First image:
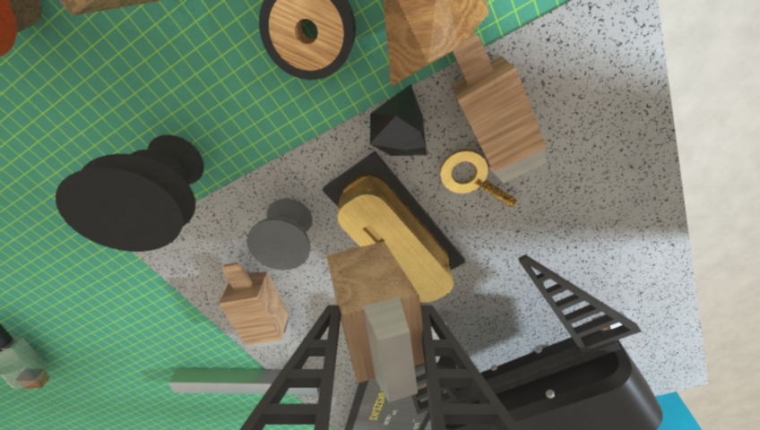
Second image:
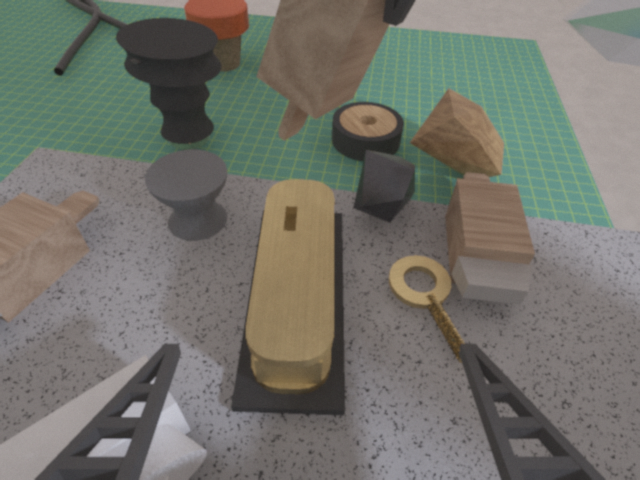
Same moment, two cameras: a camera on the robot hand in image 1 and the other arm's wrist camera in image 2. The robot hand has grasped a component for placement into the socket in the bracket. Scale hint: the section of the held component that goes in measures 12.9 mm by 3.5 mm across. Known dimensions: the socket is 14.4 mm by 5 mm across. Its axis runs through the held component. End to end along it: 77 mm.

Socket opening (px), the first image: [373, 234]
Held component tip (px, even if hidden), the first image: [352, 256]
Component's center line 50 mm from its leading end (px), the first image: [377, 315]
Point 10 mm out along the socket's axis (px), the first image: [373, 245]
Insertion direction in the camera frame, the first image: [0.02, -0.55, 0.83]
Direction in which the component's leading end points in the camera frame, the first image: [-0.24, -0.33, 0.91]
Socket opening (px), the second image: [290, 218]
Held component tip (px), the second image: [288, 135]
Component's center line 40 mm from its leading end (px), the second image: [328, 35]
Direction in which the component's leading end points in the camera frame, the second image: [-0.37, 0.64, 0.67]
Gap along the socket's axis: 31.1 mm
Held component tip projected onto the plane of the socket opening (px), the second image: [290, 196]
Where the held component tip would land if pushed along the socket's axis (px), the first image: [356, 219]
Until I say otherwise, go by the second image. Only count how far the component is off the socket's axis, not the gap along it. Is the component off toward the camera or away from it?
away
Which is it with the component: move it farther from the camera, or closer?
Move it closer to the camera, 13.7 mm.
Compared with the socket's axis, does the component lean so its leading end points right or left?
Left
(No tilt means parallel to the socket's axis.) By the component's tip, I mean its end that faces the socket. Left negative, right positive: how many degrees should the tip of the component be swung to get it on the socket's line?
20°
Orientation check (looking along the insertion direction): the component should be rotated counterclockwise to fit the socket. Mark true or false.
True
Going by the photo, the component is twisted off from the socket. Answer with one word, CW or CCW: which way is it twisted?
CW
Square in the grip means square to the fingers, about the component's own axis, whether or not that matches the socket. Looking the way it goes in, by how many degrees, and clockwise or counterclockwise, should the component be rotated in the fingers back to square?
It should be rotated 8° clockwise back to square.
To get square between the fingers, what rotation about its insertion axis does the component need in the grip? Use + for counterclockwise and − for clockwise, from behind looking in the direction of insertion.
-8°
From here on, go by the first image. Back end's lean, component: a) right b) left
a
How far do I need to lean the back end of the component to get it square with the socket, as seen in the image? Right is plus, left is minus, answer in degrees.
-14°
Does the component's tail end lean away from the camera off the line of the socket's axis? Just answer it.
No
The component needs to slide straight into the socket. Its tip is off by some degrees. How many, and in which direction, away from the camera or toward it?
15 degrees, away from the camera.
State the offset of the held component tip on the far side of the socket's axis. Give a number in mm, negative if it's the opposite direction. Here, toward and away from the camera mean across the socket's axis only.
-9.2
